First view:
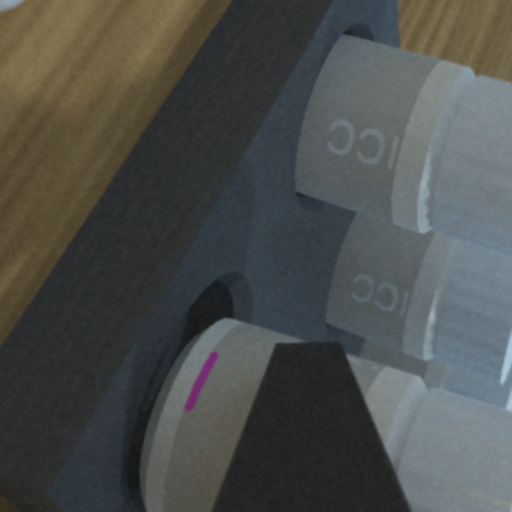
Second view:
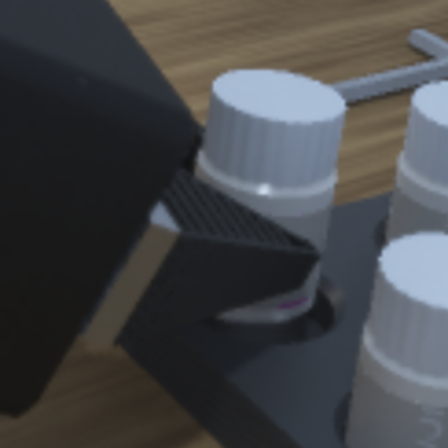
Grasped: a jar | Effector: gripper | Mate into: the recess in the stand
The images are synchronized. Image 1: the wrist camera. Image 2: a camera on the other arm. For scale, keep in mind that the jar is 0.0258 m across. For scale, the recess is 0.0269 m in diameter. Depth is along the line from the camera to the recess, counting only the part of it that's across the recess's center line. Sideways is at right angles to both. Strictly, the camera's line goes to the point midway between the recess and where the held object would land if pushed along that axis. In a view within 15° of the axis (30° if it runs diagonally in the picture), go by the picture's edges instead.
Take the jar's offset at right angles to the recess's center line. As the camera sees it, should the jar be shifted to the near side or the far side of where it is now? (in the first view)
the far side
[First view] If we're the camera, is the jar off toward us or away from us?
toward us
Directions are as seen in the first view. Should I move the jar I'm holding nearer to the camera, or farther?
I should move it farther.
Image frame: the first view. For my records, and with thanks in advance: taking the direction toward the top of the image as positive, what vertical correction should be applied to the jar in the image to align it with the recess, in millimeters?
+4 mm
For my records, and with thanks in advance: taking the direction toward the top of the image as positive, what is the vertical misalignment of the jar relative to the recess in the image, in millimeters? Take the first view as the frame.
-4 mm
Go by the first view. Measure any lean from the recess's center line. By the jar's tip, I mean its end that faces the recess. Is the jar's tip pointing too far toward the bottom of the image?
Yes
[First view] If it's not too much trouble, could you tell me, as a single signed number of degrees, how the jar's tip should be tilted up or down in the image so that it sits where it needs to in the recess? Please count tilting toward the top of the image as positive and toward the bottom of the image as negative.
+4.0°
